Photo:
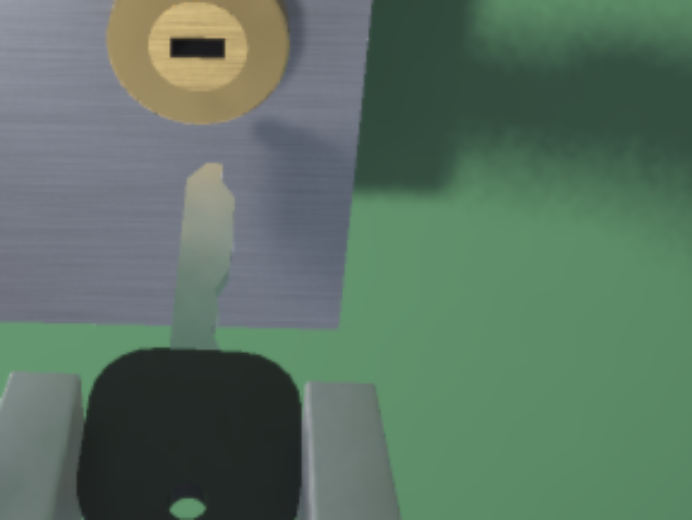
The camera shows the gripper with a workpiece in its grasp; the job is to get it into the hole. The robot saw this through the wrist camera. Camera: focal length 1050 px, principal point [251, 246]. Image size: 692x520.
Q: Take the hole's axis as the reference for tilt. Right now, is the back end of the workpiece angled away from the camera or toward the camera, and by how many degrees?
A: Away from the camera, 11.4 degrees

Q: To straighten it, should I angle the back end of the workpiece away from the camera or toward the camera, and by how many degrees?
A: Toward the camera, 11.4 degrees

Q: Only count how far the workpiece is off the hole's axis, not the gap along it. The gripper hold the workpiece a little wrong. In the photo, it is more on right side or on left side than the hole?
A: Right side

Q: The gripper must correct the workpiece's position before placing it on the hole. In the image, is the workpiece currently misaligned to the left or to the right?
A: To the right

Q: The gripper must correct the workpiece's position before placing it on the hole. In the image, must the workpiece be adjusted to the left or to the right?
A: To the left

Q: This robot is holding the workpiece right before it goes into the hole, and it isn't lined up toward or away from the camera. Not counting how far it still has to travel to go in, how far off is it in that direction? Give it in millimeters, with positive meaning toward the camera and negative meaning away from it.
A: -12.8 mm

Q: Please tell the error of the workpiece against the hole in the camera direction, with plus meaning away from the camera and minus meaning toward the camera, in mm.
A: +12.8 mm
